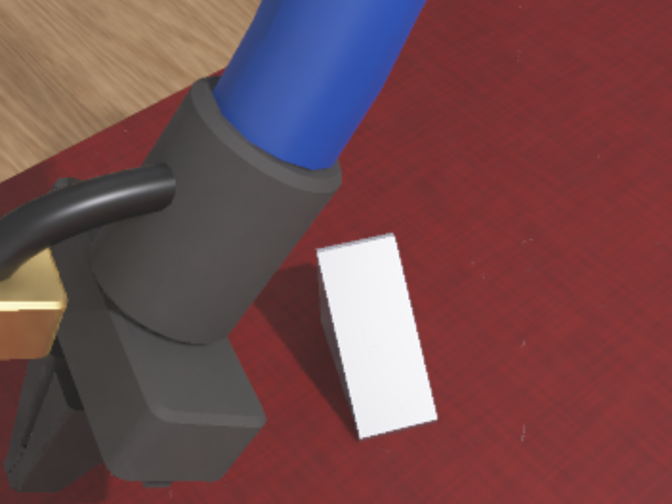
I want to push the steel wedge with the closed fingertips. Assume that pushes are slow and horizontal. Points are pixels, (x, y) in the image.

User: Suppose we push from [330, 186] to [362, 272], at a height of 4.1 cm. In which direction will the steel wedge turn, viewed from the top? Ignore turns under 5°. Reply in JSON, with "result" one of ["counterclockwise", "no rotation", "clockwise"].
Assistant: {"result": "no rotation"}
